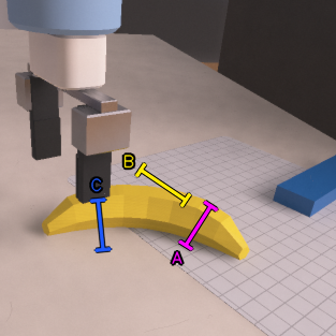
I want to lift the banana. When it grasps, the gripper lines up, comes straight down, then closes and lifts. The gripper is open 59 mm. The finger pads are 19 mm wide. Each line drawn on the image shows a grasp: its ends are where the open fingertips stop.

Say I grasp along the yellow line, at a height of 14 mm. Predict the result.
A finger hits the banana on the way in.
